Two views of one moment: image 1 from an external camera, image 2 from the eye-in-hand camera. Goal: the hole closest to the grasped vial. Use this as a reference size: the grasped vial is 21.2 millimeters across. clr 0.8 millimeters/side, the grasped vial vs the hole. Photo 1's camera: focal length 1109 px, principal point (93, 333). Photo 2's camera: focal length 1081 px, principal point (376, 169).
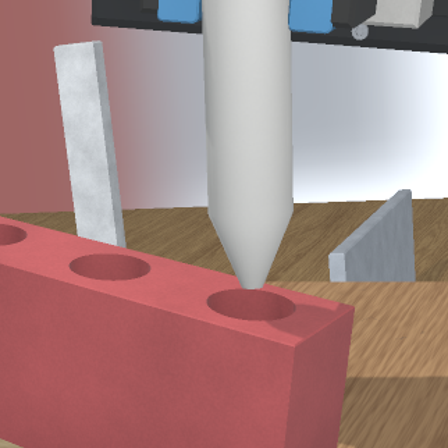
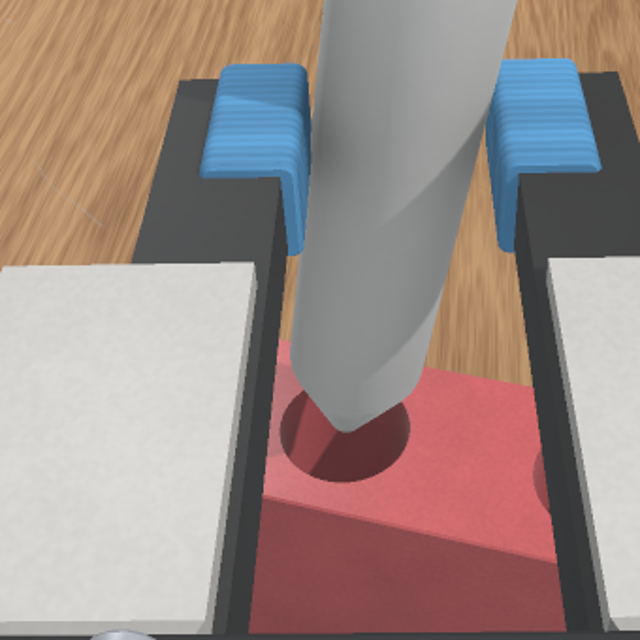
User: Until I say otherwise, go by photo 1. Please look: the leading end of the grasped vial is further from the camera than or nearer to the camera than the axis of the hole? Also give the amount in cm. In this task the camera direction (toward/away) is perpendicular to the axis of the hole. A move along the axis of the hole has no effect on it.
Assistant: further, 0.14 cm
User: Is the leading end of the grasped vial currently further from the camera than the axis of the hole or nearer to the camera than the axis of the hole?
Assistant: further
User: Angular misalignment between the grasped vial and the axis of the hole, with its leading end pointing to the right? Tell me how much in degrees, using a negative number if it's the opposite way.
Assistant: 6
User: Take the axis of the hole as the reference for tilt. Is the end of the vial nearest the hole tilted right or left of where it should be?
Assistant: right
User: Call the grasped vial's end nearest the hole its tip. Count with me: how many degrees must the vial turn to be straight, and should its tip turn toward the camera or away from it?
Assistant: 9 degrees, away from the camera.
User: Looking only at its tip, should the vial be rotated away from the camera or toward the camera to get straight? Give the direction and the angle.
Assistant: Away from the camera, 9°
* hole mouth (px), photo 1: (251, 304)
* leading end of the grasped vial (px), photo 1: (252, 287)
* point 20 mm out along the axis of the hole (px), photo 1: (257, 229)
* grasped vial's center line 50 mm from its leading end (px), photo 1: (247, 86)
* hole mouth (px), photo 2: (344, 427)
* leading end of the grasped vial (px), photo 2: (345, 418)
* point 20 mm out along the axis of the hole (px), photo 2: (339, 349)
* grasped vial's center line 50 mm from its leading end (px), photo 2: (379, 227)
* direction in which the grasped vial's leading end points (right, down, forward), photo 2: [-0.11, 0.69, 0.72]
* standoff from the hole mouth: 0.41 cm
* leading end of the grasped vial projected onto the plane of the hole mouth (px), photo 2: (346, 433)
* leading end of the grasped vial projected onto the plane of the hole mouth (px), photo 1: (250, 302)
